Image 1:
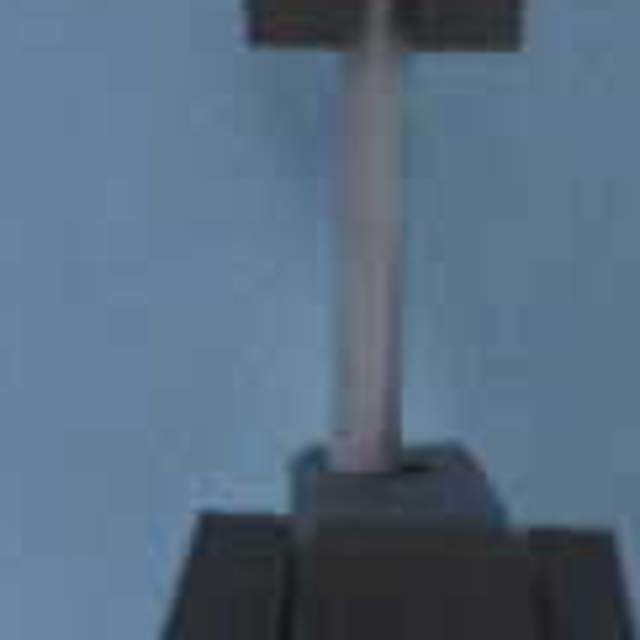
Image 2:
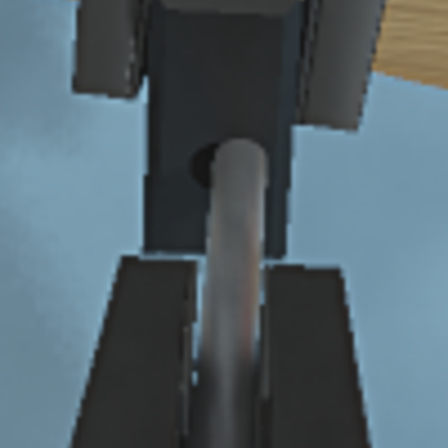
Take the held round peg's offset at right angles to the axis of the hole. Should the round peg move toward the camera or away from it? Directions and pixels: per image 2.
away
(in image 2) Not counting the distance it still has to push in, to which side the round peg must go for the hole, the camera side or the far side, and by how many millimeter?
To the far side, 1.4 mm.
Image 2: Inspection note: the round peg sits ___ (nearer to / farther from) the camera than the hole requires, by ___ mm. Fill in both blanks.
Nearer to, 1.4 mm
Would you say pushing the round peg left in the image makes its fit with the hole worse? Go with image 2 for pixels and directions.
No
